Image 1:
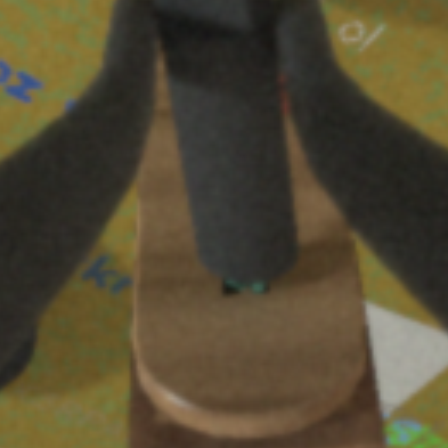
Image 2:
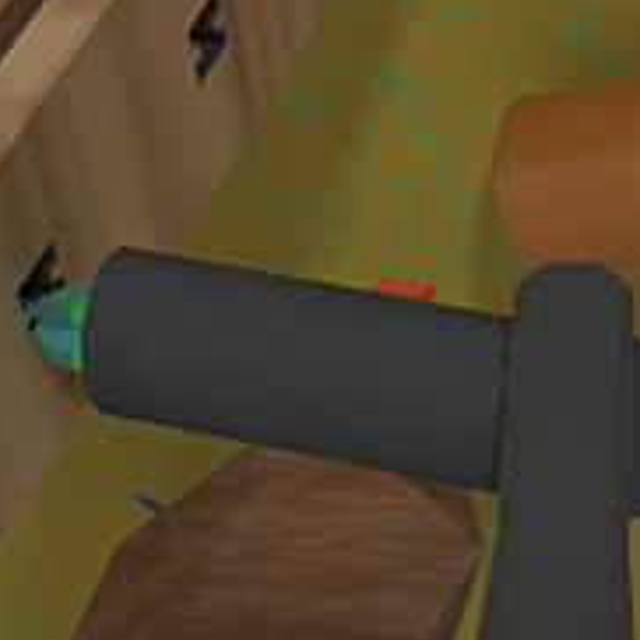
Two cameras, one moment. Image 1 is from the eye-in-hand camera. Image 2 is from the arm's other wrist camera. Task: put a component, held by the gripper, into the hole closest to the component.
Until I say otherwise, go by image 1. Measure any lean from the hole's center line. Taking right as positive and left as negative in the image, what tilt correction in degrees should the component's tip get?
-3°
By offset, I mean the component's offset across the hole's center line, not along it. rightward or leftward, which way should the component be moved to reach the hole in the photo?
leftward
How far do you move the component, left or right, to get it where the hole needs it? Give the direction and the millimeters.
0.7 mm left
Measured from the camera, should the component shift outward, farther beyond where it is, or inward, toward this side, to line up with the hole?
Outward
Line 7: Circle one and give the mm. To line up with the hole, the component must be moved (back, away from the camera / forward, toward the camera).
Back, away from the camera, 1.1 mm
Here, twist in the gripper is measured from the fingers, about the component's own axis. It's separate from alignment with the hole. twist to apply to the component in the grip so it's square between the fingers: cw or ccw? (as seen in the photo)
ccw
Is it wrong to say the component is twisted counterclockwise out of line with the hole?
Yes
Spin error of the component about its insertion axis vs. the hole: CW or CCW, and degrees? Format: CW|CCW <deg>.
CW 24
